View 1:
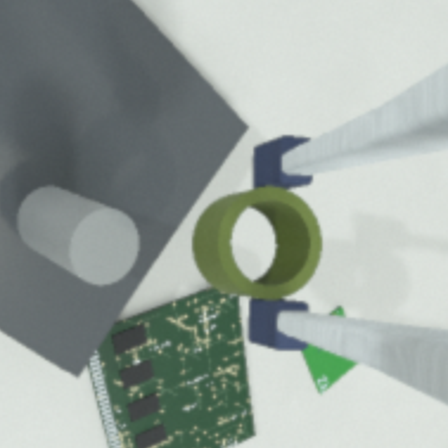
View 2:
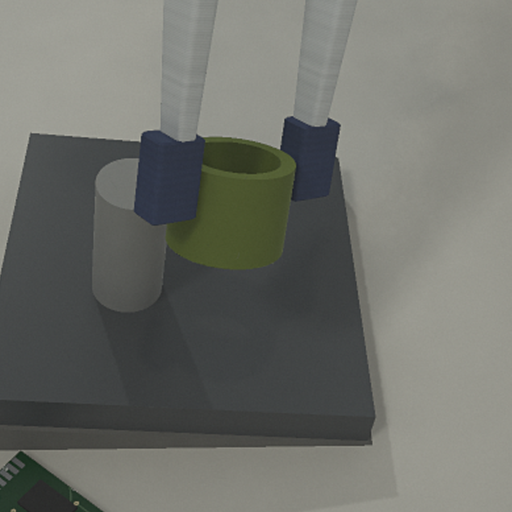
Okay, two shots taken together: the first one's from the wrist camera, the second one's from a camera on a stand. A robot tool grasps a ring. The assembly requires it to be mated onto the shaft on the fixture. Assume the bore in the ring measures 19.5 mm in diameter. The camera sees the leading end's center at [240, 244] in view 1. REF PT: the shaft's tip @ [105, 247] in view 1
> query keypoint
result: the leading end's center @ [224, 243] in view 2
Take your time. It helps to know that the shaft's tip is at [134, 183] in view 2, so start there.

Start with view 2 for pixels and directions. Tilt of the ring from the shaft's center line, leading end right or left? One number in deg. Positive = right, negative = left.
0
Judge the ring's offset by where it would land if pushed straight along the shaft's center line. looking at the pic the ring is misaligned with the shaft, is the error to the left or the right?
to the right
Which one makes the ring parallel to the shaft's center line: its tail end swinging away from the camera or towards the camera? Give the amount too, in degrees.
towards, 21°
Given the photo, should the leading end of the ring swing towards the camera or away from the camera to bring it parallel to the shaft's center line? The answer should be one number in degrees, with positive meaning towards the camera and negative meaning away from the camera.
-21
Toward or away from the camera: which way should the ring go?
Away from the camera
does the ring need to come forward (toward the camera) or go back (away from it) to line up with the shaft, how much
back, 25.6 mm
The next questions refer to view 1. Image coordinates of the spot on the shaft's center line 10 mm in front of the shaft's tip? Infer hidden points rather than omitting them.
[124, 256]
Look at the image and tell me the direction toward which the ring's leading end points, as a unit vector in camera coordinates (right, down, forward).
[-0.47, -0.01, 0.89]
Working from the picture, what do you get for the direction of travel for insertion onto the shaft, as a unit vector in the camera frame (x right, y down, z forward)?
[-0.68, -0.23, 0.69]
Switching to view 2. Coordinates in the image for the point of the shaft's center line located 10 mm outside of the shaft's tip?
[136, 151]
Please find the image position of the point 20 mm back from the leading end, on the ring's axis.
[235, 158]
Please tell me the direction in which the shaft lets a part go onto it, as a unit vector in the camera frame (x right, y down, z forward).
[-0.14, 0.75, 0.65]
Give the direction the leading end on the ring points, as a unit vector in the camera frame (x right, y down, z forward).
[-0.14, 0.93, 0.33]
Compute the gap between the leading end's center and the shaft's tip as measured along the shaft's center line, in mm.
8.5 mm
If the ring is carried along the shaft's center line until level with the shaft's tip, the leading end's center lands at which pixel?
[219, 270]
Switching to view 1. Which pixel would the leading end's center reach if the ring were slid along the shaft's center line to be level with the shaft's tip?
[221, 237]
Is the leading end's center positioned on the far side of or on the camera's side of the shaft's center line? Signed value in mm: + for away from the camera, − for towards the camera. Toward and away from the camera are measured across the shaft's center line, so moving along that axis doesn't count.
31.1
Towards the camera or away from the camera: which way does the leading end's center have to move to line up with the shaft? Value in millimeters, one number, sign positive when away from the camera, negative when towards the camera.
-31.1
